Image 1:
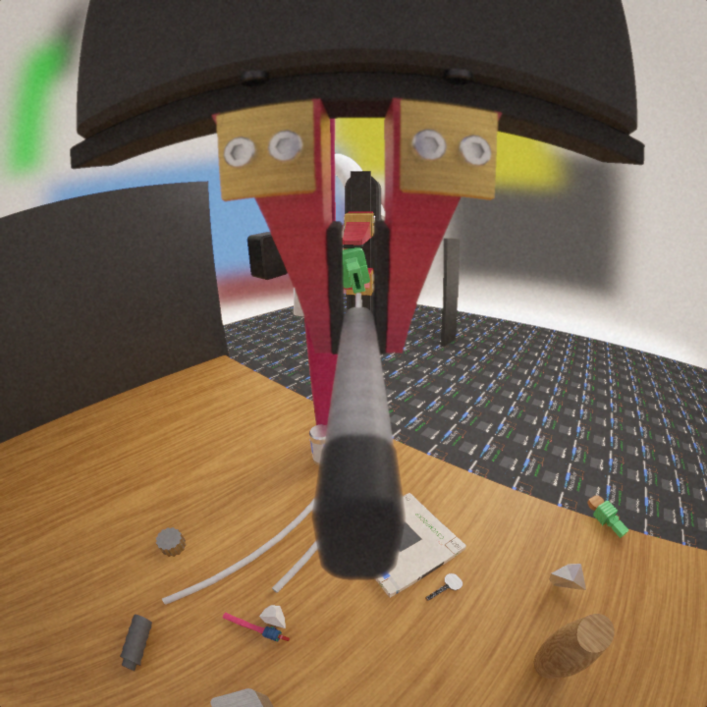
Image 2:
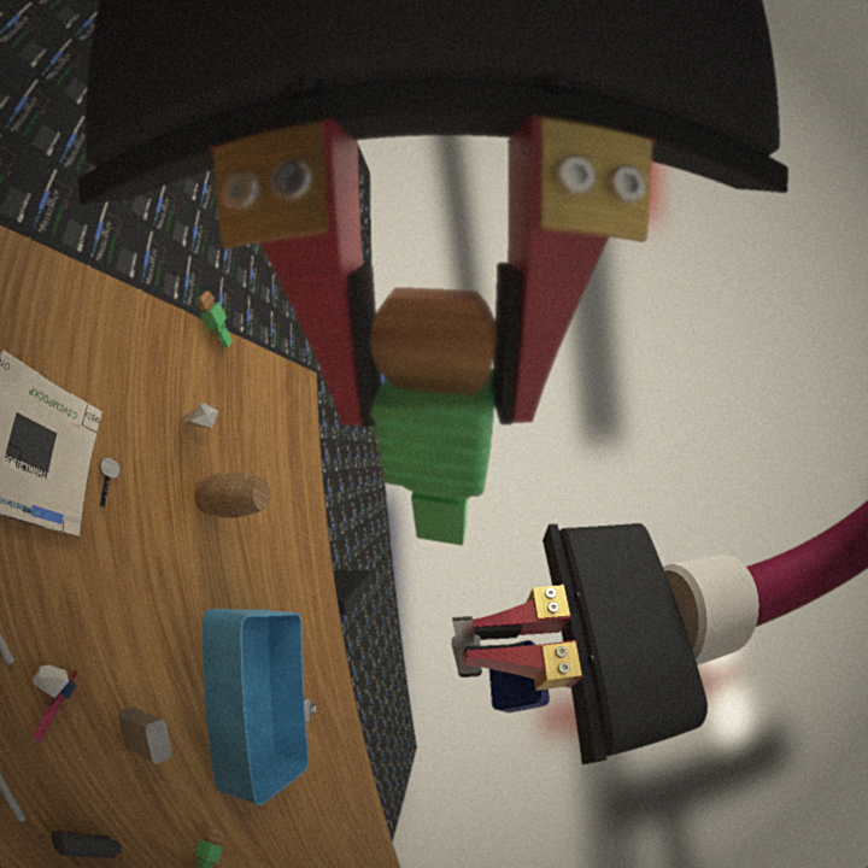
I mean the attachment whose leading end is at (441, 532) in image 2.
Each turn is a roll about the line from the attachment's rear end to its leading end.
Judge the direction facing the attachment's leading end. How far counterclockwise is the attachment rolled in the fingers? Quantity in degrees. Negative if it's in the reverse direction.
13

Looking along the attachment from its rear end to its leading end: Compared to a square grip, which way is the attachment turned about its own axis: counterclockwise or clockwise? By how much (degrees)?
Clockwise, 13°

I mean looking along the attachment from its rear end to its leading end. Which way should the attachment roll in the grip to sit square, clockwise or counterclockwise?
Counterclockwise
